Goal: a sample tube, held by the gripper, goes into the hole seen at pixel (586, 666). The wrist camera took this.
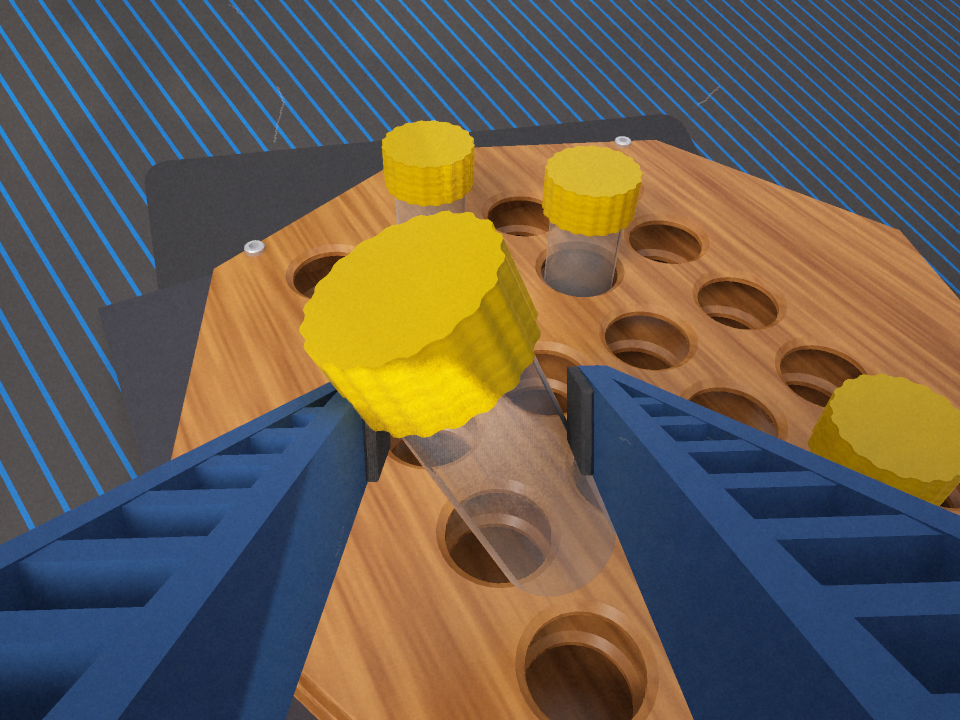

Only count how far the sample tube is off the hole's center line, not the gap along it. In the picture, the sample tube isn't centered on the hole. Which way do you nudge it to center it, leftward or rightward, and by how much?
Rightward, 11.0 mm

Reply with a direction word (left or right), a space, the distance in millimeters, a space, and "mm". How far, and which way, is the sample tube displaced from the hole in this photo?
left 11.0 mm

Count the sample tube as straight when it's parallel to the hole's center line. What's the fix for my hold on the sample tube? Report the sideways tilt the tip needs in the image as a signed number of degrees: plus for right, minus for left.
-22.0°

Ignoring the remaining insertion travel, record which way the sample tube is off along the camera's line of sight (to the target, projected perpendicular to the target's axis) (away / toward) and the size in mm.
Away, 7.9 mm
